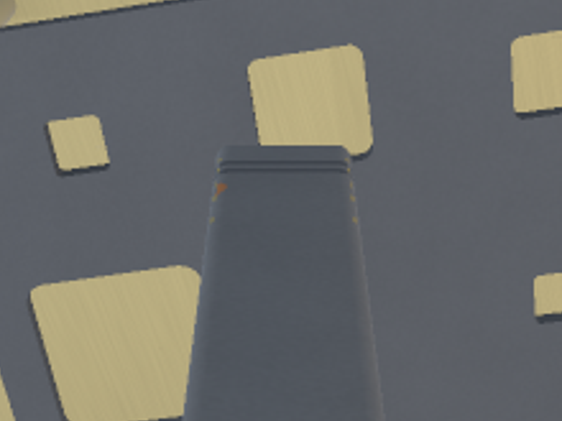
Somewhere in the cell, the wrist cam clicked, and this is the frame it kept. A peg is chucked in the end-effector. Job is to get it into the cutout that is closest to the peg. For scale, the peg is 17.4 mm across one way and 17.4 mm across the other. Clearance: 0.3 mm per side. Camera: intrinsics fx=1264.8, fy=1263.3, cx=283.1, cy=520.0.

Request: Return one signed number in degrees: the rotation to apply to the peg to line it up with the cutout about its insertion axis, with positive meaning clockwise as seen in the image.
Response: -8.8

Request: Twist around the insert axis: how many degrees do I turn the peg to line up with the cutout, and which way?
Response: 8.8°, counterclockwise

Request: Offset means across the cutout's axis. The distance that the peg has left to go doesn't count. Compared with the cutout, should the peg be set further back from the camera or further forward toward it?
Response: Further forward

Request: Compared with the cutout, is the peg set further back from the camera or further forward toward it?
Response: Further back

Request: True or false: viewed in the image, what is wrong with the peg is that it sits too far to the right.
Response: False
